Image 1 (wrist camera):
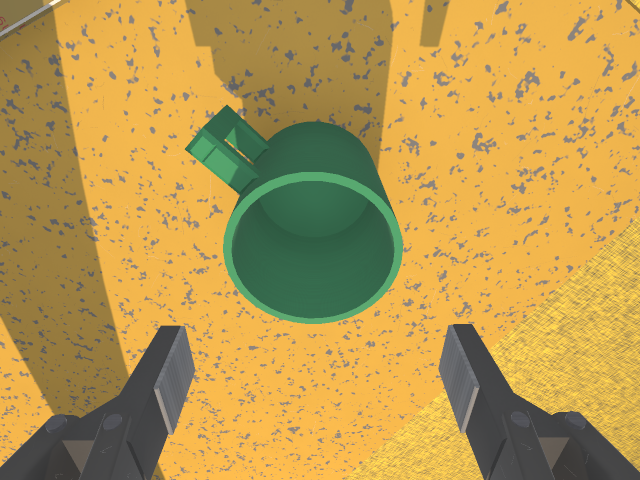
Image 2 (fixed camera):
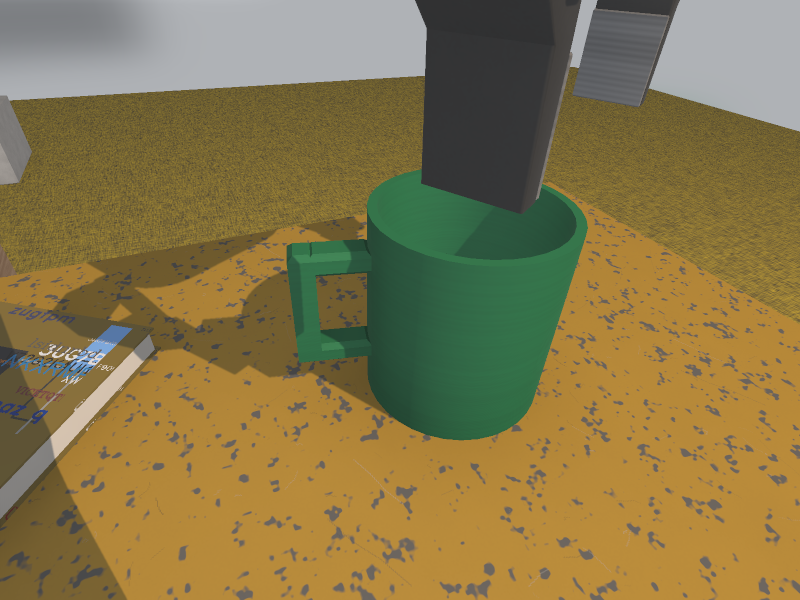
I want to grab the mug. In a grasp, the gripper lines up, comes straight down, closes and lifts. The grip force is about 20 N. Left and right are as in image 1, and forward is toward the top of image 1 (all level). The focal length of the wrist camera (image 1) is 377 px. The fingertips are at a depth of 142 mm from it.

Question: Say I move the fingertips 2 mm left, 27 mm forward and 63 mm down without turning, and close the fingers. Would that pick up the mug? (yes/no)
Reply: yes

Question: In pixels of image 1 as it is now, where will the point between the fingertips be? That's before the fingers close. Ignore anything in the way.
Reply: (312, 210)

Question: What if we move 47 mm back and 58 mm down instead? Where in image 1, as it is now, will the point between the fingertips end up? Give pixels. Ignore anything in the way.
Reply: (317, 330)

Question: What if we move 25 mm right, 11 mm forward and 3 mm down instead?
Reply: (383, 320)
